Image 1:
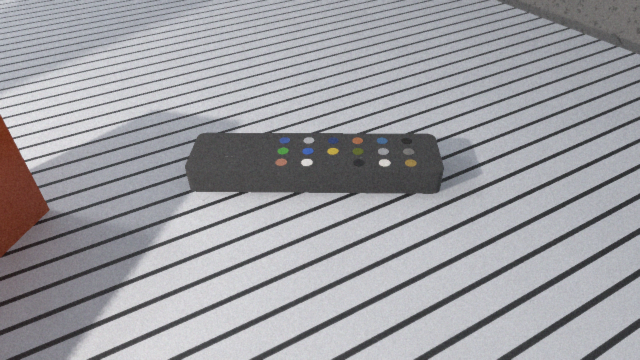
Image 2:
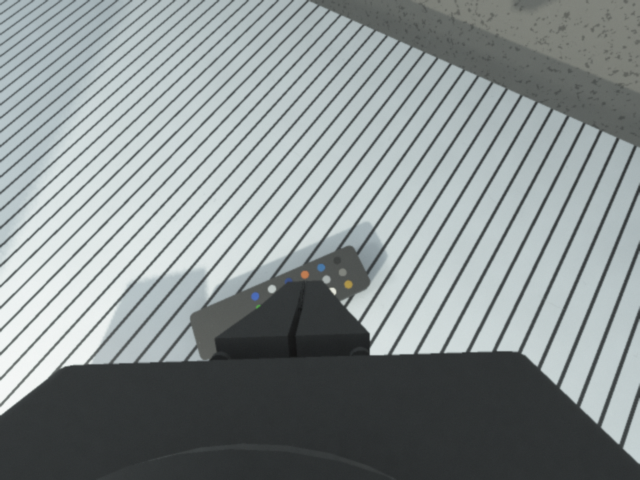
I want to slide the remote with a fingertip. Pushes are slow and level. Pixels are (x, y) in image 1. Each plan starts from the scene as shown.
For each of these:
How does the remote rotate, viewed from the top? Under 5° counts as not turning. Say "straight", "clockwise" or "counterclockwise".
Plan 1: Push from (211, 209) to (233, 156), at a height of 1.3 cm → clockwise
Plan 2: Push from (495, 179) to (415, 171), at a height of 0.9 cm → straight
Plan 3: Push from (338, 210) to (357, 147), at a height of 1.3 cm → counterclockwise
